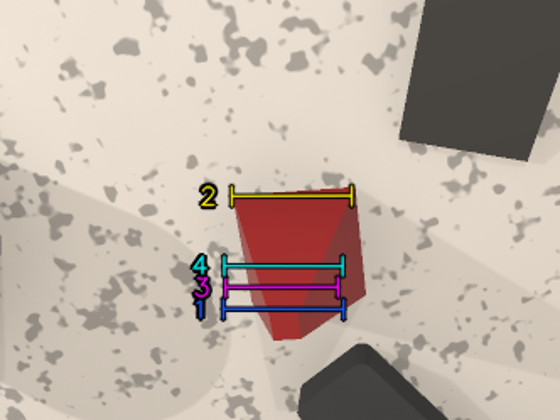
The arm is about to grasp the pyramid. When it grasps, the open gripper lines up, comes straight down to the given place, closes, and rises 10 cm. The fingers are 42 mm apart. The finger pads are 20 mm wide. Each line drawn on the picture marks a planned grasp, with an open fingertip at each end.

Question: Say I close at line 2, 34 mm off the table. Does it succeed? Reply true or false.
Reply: false
